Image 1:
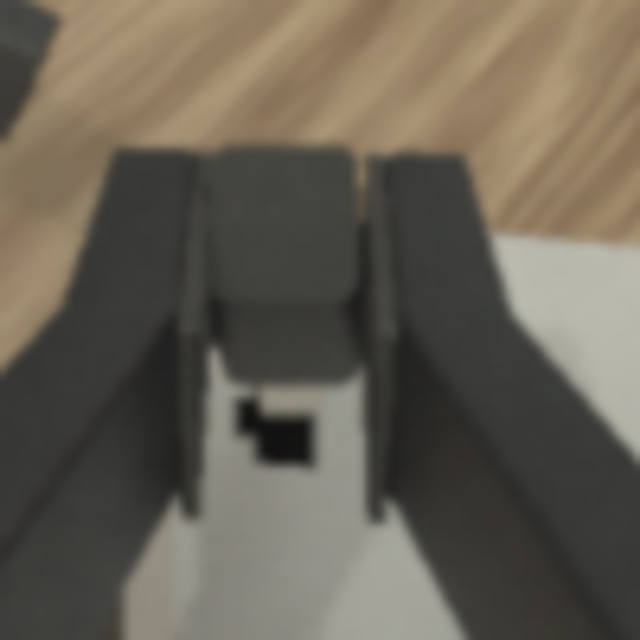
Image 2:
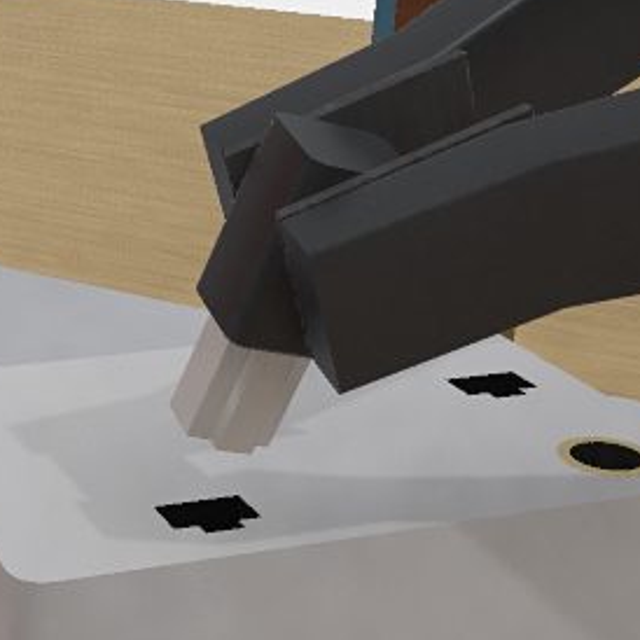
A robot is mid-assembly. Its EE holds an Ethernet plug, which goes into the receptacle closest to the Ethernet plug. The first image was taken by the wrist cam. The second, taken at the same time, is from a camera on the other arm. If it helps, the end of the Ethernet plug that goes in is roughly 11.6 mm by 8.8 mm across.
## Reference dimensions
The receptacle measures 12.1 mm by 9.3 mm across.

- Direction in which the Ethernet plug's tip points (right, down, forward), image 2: [-0.32, 0.78, 0.54]

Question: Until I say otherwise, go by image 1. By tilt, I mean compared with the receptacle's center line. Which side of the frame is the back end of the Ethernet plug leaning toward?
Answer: Left
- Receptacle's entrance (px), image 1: [285, 420]
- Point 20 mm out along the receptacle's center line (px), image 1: [326, 321]
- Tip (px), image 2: [217, 427]
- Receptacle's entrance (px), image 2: [207, 511]
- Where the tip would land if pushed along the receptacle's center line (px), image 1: [270, 419]
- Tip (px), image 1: [294, 360]

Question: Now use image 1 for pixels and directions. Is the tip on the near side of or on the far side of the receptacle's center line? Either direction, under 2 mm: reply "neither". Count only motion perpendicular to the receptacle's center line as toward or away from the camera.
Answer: neither

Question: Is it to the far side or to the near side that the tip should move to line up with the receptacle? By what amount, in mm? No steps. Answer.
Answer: Far side, 0.6 mm
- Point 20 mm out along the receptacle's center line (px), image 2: [215, 364]
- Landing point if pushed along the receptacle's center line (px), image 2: [212, 517]
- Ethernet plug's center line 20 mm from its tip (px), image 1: [289, 295]

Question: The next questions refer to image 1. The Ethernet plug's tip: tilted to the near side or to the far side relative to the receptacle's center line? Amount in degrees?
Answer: Far side, 19°
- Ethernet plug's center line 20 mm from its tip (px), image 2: [282, 290]
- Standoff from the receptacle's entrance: 12.3 mm
